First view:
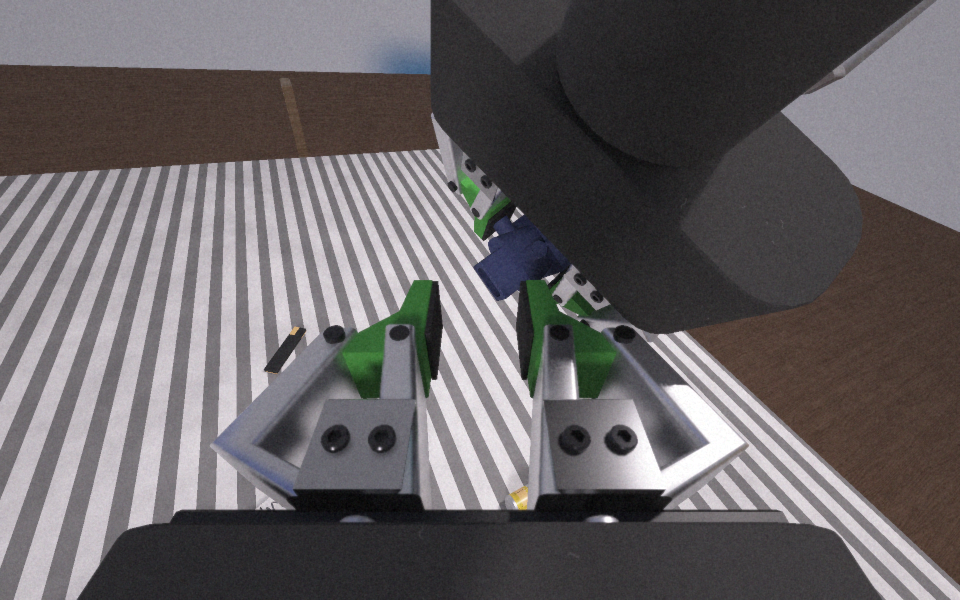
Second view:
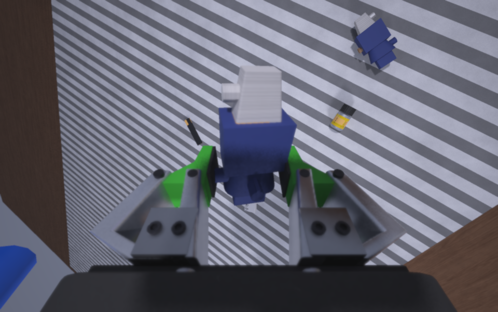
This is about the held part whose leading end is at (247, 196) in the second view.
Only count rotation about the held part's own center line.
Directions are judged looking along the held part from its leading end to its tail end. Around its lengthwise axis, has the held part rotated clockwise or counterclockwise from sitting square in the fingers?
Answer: Clockwise

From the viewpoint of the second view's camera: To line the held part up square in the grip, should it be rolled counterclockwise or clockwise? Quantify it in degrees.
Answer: 13° clockwise

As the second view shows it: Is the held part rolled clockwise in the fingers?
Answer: No
